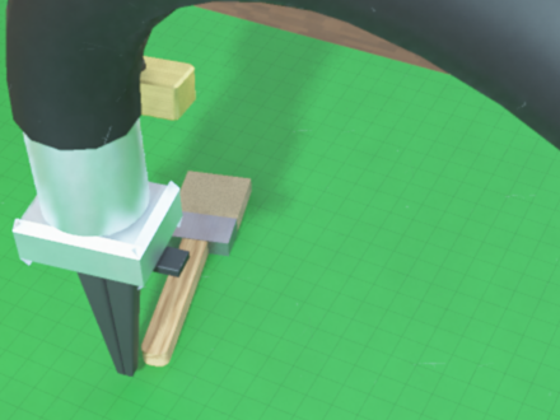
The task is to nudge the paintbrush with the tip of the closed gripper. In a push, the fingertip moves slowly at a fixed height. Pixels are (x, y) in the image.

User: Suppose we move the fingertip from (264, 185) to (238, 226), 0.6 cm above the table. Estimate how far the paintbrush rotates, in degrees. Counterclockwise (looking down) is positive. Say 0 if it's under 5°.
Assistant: 0
